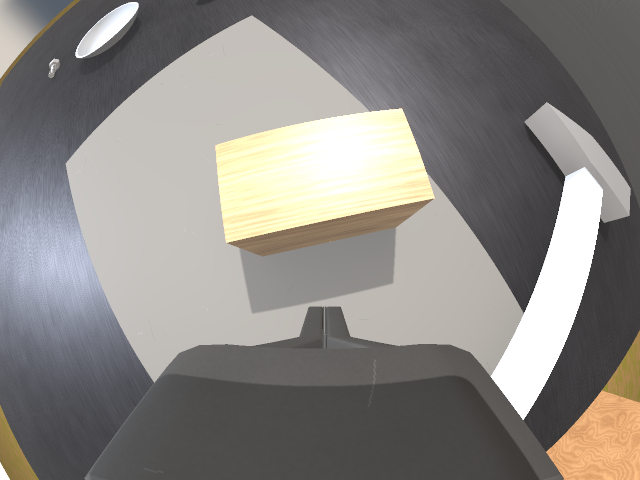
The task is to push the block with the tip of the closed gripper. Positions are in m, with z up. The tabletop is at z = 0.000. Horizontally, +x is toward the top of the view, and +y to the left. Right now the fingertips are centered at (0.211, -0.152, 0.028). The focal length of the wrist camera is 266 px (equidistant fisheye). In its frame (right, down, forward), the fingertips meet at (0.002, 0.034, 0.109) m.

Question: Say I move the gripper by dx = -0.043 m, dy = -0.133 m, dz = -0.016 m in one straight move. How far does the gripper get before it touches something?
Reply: About 0.109 m

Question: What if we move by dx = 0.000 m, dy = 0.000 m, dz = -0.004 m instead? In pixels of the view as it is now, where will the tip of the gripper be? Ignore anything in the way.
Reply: (324, 318)
